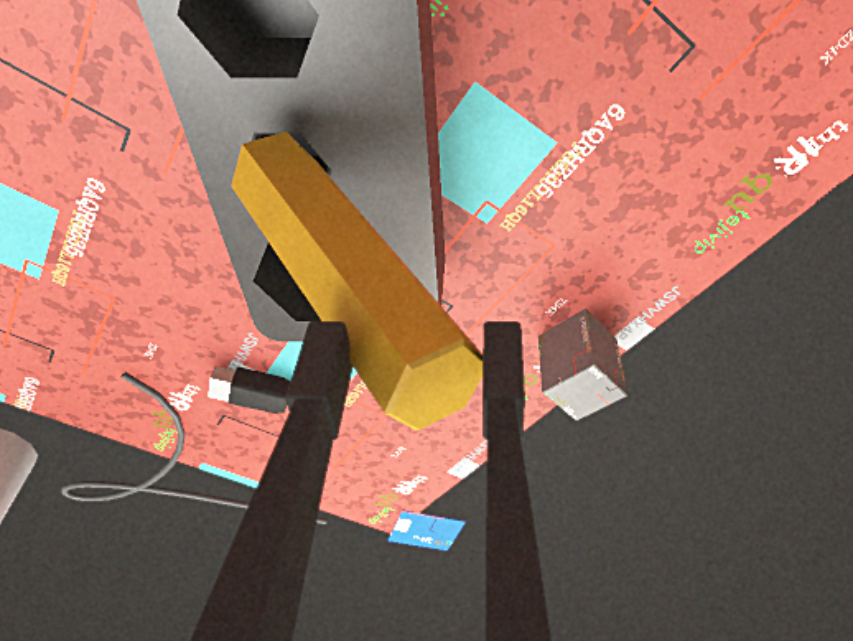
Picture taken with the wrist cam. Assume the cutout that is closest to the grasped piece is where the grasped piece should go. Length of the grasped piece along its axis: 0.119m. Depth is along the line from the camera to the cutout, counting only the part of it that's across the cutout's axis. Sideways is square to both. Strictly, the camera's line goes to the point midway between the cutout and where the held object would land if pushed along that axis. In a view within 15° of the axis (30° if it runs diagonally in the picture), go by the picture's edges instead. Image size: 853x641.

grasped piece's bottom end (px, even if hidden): (273, 171)
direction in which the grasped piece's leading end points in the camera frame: [-0.55, -0.64, 0.54]
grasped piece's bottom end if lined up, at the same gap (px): (276, 194)
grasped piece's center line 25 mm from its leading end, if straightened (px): (255, 210)
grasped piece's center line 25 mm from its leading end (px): (300, 206)
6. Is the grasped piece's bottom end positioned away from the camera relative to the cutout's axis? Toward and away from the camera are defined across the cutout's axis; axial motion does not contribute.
no
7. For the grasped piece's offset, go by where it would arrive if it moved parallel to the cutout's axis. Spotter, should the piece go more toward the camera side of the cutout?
No
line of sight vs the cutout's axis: 33.7°
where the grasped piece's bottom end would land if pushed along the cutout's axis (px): (283, 147)
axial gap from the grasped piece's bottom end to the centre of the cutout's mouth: 17.0 mm
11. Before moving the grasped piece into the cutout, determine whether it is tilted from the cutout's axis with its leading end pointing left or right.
left
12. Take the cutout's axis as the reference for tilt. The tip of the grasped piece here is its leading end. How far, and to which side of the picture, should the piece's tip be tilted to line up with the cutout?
28.8° to the right
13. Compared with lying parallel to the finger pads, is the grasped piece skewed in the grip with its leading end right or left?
left
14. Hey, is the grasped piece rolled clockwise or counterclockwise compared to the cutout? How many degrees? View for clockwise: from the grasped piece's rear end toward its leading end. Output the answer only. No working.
counterclockwise, 0.3°
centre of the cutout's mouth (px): (287, 170)
